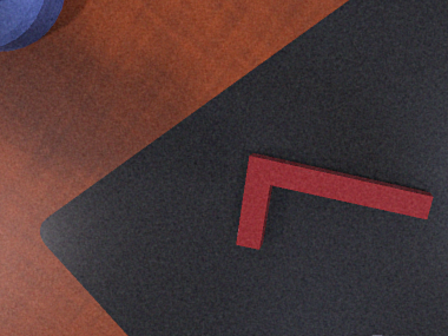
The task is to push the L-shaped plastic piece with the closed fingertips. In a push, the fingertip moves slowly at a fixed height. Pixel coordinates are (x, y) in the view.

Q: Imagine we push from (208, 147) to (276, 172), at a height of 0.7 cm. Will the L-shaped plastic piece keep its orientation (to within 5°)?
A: Yes.
